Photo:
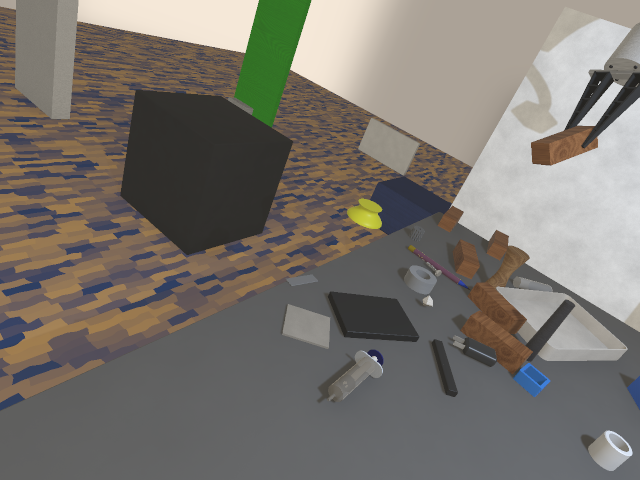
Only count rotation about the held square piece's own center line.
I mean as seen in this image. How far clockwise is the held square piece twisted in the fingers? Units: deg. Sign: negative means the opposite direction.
-8
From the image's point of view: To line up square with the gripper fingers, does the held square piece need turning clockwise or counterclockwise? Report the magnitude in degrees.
Clockwise, 8 degrees
